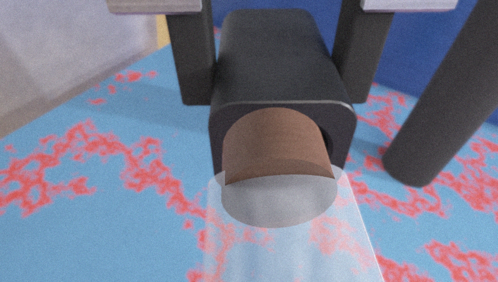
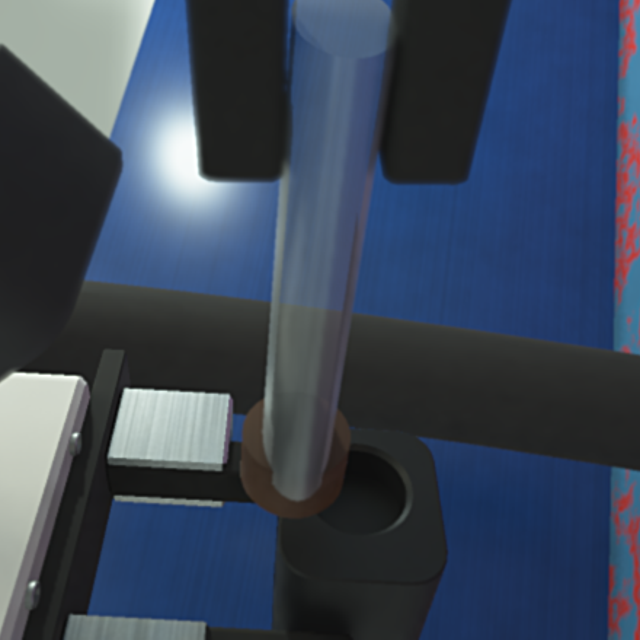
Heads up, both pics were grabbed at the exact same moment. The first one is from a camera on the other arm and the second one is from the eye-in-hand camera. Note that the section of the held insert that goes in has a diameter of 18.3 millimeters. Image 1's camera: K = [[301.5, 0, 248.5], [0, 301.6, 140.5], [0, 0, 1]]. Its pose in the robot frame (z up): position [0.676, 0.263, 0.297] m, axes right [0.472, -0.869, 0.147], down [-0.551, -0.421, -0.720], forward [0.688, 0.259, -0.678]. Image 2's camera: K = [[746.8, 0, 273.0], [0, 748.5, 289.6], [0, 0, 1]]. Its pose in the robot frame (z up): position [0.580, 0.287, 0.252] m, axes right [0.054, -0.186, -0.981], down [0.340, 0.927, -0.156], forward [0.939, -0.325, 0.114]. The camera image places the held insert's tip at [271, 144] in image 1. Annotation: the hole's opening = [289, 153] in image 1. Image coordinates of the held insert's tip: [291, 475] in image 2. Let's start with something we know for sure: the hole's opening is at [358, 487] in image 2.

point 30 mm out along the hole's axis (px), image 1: [308, 278]
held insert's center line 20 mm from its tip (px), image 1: [285, 245]
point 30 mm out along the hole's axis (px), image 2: [378, 384]
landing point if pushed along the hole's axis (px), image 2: [288, 510]
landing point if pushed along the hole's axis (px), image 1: [268, 108]

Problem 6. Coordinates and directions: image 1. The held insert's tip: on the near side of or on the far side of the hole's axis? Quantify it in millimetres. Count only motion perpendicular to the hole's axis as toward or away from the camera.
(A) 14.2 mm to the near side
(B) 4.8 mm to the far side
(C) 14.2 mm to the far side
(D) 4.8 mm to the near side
A

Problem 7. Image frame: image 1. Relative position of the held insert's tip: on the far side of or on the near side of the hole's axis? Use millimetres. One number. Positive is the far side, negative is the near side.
-14.2

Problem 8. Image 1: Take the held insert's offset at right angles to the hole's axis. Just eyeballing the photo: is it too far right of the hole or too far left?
It's too far left.

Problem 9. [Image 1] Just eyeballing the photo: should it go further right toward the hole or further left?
It should go further right.

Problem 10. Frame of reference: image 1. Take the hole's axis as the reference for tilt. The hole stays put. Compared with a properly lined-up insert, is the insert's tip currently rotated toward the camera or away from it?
The tip is rotated 1.6° toward the camera.

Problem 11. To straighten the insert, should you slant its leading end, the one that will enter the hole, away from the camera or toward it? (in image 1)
away

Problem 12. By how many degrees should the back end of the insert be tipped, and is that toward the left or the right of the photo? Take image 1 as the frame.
1.7°, toward the left.

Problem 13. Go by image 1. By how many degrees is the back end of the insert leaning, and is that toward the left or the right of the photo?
1.7°, toward the right.

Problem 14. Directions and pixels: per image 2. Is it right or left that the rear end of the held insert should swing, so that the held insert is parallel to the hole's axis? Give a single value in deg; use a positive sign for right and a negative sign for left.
-1.0

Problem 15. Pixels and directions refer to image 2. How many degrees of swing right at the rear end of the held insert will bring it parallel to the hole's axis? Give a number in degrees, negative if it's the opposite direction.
-1.0
